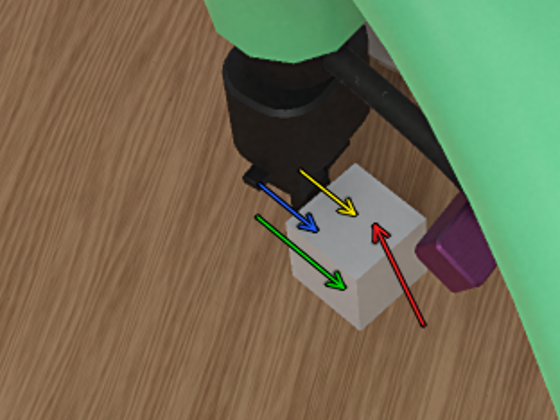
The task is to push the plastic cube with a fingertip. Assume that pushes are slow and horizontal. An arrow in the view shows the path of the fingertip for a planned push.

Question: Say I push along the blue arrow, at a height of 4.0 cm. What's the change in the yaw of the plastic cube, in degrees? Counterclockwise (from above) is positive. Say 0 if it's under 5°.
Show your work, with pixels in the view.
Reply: The push goes from (259, 184) to (315, 229).
In the view, it goes mostly right.
The center of mass is at (357, 247). Projected to the push's height, it's at (356, 231).
The push's line passes below the center of mass.
Pushing right, below the center of mass, turns it counterclockwise.
Answer: 14
